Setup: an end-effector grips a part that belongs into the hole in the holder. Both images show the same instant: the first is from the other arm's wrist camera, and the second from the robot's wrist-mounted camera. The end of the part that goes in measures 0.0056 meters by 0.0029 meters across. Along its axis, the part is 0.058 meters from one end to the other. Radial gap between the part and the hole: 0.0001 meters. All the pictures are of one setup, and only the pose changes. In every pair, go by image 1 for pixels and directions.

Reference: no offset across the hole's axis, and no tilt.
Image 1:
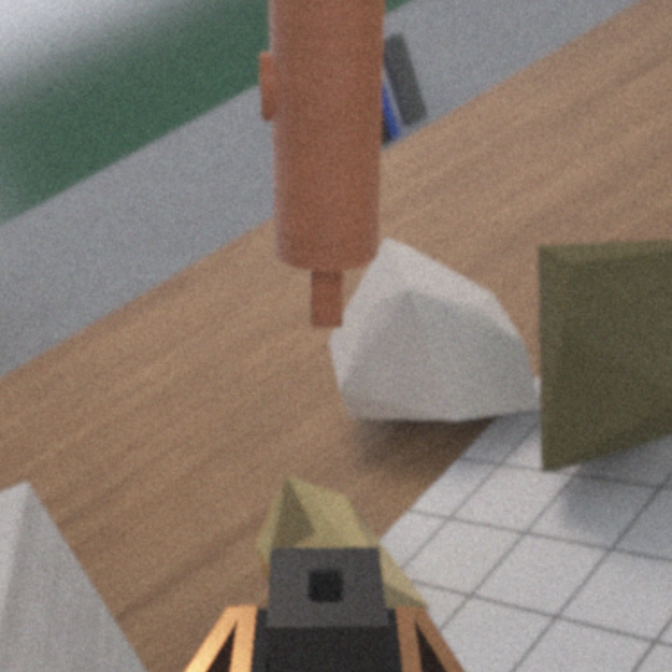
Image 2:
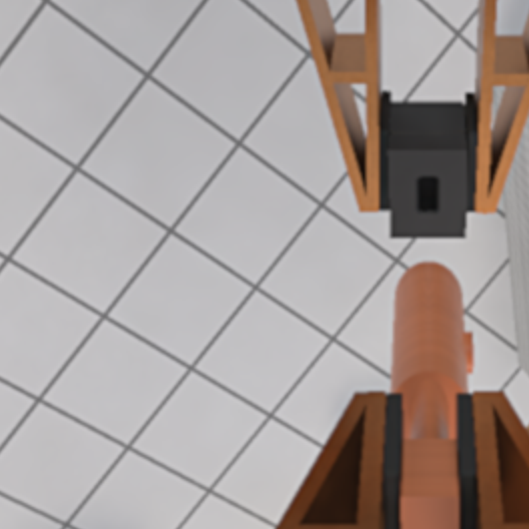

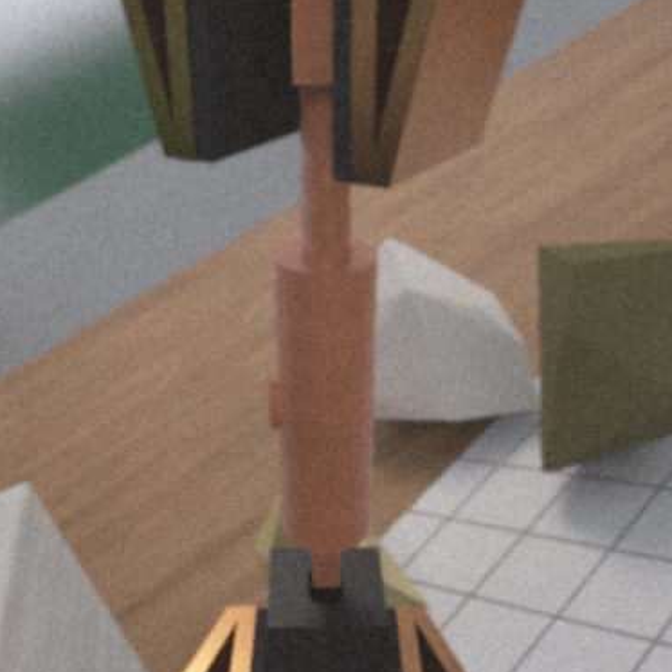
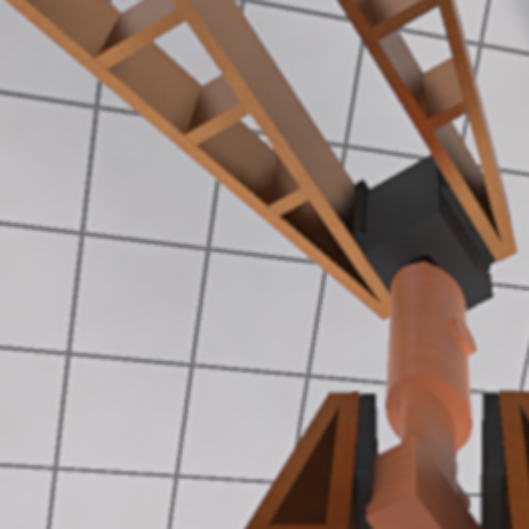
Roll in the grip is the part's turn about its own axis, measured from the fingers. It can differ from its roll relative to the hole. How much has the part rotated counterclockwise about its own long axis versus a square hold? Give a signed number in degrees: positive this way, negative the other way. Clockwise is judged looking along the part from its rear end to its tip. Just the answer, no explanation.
+30
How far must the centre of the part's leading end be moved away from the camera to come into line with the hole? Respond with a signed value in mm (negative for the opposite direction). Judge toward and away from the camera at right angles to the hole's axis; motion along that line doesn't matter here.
+0.1
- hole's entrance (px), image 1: [326, 584]

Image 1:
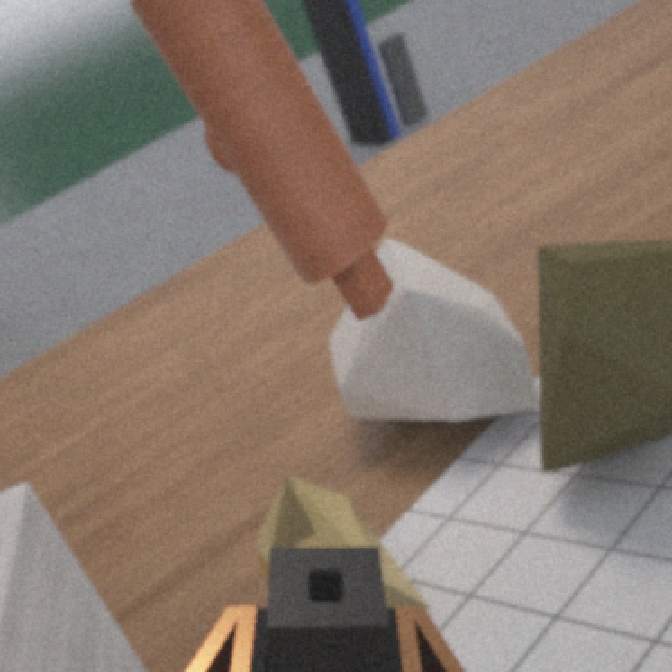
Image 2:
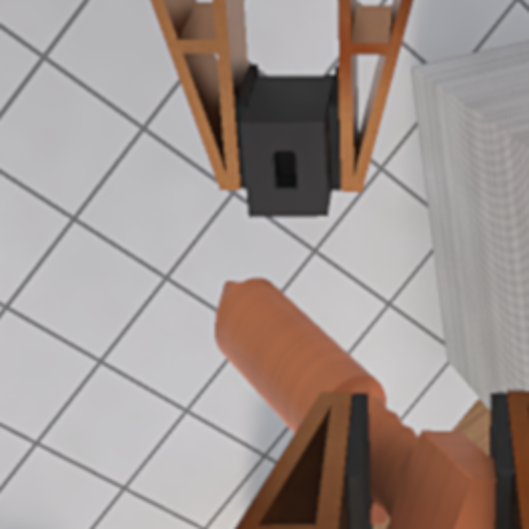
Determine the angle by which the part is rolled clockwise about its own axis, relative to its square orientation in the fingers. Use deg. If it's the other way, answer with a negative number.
+22
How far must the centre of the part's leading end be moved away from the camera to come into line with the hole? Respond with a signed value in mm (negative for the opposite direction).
-7.0
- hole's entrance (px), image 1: [326, 584]

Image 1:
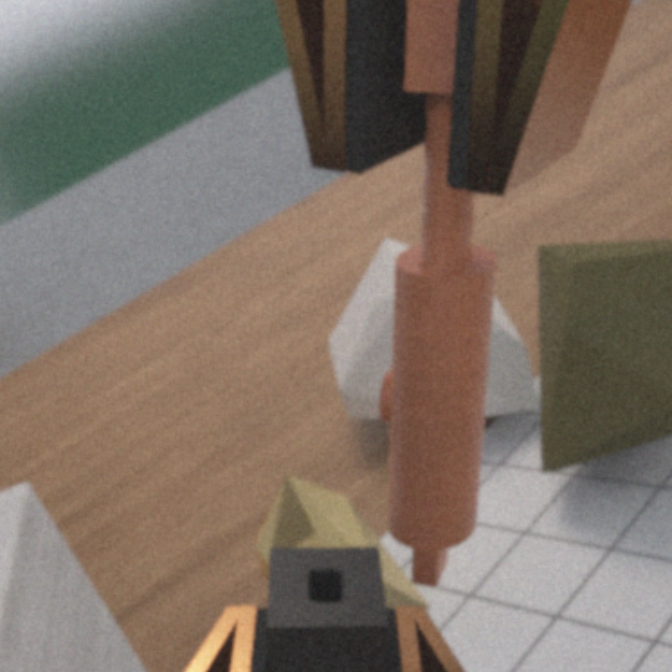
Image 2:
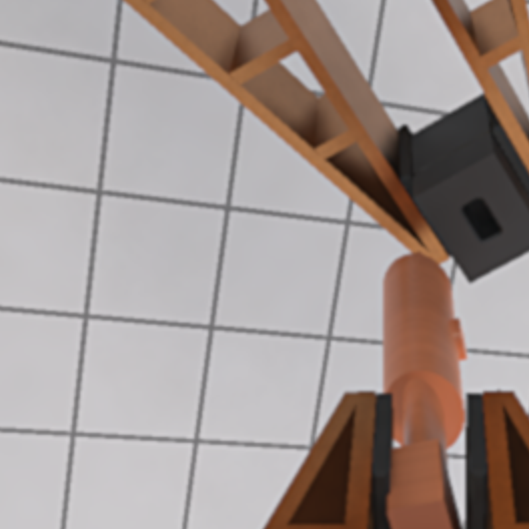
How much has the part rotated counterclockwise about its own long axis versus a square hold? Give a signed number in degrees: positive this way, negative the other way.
+12
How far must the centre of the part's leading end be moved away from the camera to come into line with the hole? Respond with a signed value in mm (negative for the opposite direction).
-2.6
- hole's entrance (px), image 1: [326, 584]

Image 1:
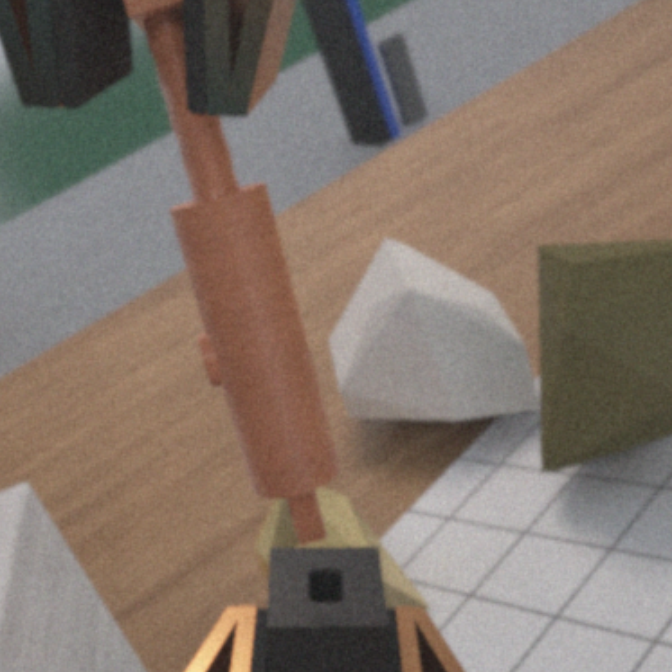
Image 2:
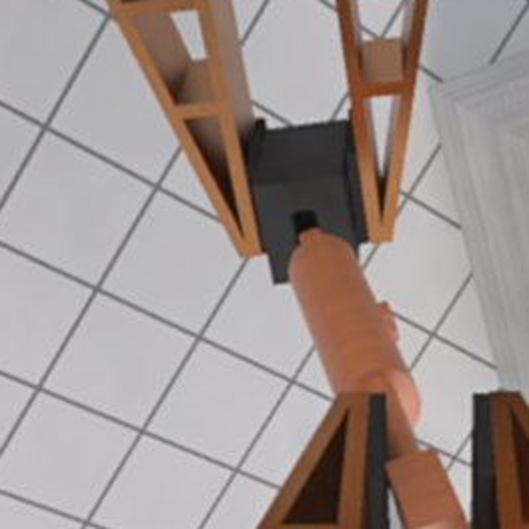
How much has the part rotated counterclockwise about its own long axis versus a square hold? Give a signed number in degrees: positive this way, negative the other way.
+10
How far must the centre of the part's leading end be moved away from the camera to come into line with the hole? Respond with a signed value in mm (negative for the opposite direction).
+0.7
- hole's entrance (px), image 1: [326, 584]
